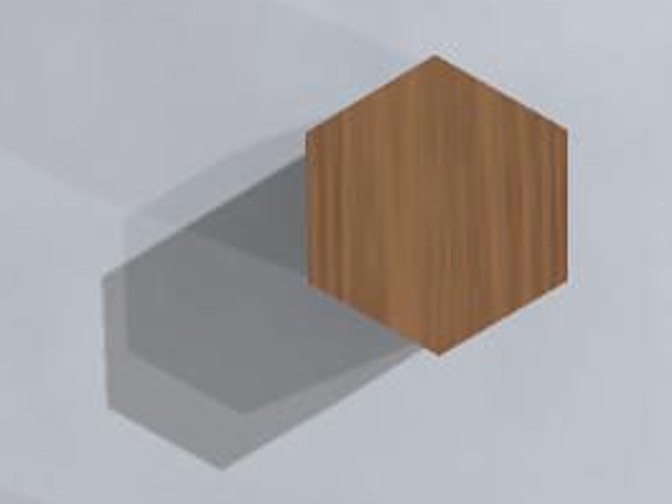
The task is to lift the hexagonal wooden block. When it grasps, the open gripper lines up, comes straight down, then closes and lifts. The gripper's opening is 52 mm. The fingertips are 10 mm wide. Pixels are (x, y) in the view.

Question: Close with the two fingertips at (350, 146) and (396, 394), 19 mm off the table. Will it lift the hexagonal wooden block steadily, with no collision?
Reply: No
